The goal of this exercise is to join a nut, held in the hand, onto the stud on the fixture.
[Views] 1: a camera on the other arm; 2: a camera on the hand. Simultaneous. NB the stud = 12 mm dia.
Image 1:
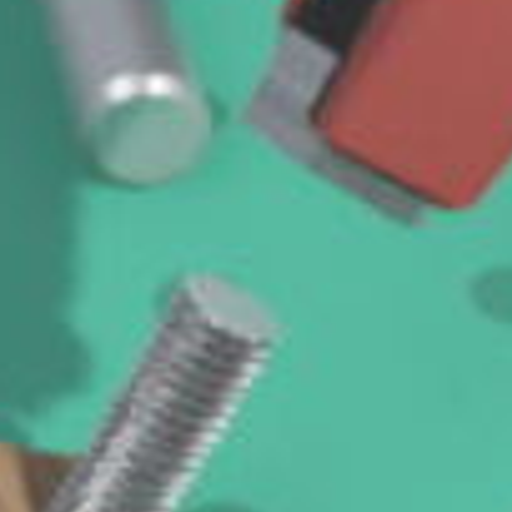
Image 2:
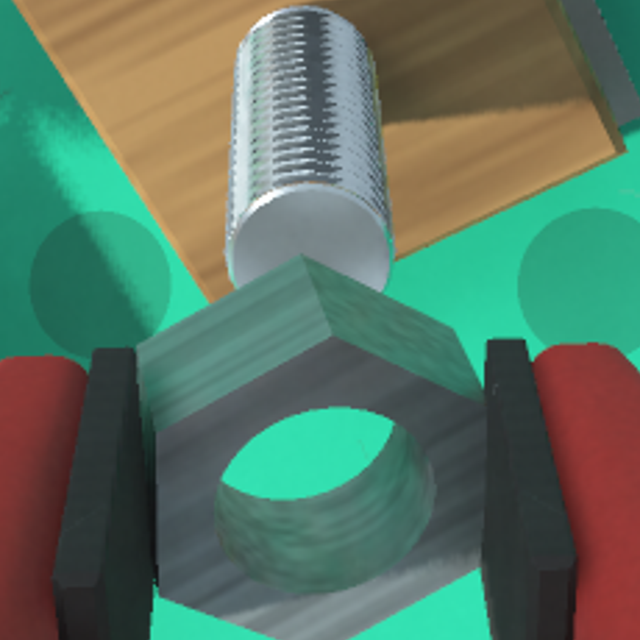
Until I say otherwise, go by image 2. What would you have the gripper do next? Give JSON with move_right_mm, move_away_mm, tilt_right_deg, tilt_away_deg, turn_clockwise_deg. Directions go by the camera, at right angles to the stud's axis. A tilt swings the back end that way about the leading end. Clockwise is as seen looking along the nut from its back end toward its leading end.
{"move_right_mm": 1.3, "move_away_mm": -1.5, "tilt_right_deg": -10, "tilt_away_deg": -1, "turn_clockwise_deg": 0}

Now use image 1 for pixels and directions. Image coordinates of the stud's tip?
x=235, y=305

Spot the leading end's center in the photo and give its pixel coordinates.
x=334, y=176

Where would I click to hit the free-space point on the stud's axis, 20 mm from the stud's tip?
x=331, y=146

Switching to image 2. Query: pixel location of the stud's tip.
x=311, y=261

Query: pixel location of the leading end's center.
x=295, y=412

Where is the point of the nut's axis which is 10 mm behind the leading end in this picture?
x=325, y=502

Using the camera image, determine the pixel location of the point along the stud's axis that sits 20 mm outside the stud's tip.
x=316, y=411

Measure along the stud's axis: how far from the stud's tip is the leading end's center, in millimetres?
18 mm

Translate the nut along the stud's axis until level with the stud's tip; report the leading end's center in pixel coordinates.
x=293, y=280

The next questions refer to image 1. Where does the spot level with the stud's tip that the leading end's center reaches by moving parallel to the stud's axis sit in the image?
x=248, y=316
